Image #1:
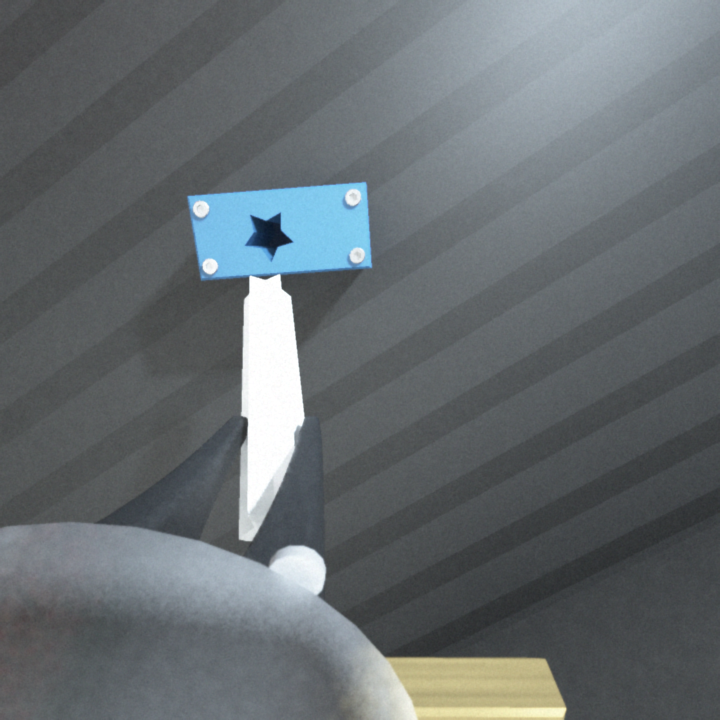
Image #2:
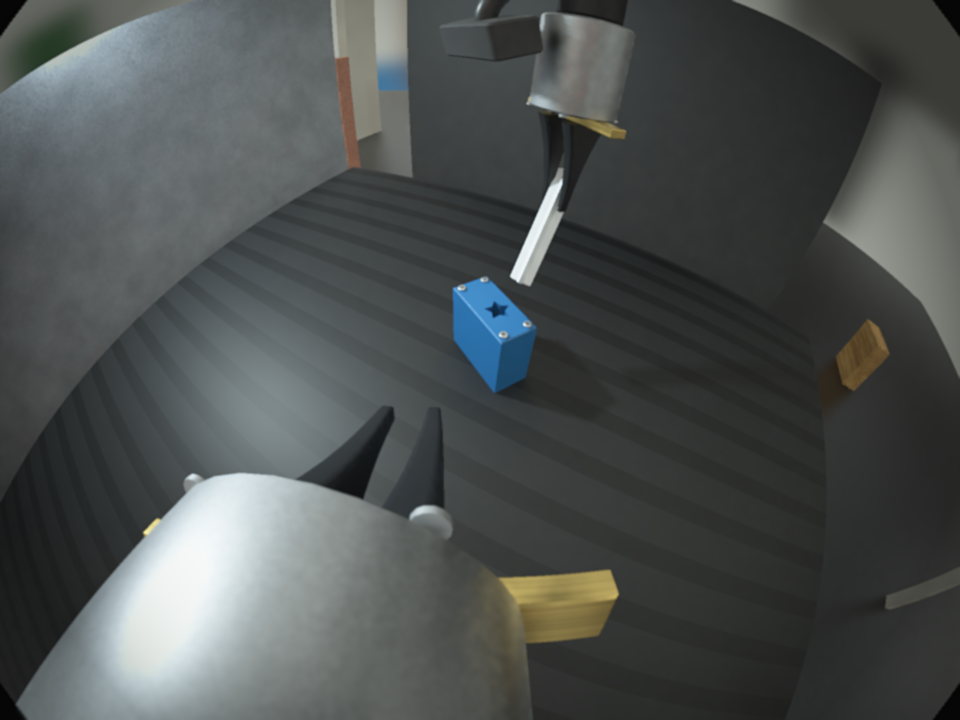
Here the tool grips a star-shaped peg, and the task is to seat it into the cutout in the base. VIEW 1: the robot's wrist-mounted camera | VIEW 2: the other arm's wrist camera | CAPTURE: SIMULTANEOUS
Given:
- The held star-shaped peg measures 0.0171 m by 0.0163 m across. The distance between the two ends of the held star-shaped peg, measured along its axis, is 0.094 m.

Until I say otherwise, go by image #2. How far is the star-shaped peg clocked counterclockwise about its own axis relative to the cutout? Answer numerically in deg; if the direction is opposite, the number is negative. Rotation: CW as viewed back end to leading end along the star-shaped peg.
-4
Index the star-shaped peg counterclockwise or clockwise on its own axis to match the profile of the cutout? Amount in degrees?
counterclockwise, 4°
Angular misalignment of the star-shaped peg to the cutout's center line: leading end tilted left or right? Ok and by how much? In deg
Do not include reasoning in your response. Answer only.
left, 16°
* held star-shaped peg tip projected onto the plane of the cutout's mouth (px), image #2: (517, 300)
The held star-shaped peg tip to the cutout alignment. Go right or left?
left
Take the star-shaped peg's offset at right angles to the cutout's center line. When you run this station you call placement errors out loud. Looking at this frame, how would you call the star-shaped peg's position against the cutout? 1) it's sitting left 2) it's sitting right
2
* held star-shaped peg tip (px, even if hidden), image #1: (266, 290)
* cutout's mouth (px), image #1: (268, 235)
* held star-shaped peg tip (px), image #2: (520, 282)
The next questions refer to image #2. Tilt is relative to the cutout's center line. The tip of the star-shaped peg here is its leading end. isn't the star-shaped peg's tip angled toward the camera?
yes
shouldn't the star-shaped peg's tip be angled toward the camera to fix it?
no
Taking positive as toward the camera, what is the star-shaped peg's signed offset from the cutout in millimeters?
-14.1 mm
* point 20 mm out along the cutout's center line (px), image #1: (256, 234)
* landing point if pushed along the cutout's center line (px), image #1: (276, 285)
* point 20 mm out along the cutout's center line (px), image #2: (499, 290)
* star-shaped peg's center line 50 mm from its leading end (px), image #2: (546, 223)
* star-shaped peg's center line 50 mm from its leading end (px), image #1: (270, 386)
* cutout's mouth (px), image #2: (497, 309)
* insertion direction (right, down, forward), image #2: [-0.04, 0.62, 0.78]
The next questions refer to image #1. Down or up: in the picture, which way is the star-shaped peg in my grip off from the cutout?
down
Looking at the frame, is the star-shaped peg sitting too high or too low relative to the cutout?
Too low
